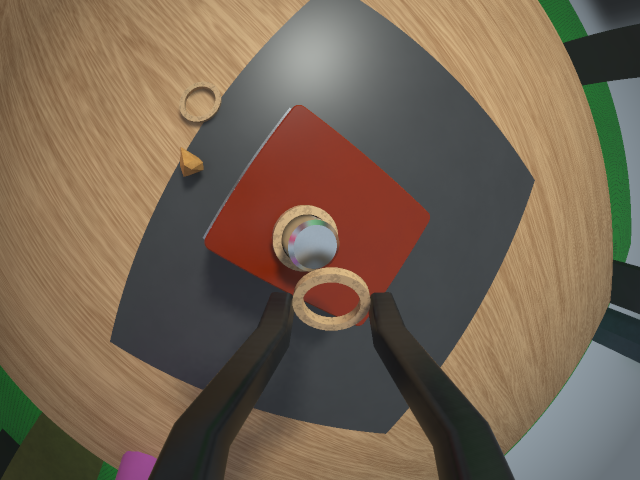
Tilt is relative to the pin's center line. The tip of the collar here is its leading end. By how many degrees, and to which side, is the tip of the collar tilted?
19° to the right
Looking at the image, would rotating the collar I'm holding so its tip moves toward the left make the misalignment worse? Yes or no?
No
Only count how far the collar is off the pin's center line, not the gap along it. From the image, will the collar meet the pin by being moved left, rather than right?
Yes
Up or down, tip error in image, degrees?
Up 16°
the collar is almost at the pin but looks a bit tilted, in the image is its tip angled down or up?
its tip is angled up.
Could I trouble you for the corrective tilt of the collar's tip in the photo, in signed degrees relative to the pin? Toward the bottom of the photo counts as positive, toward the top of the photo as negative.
+16°
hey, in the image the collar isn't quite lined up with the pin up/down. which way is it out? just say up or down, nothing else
down
